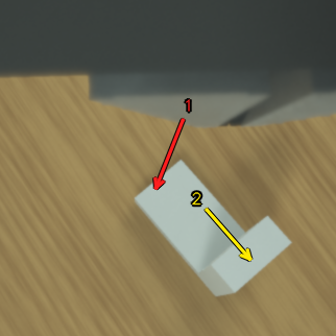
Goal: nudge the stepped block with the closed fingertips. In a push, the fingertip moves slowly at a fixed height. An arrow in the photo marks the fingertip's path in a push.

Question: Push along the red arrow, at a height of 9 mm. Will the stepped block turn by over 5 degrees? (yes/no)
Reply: yes
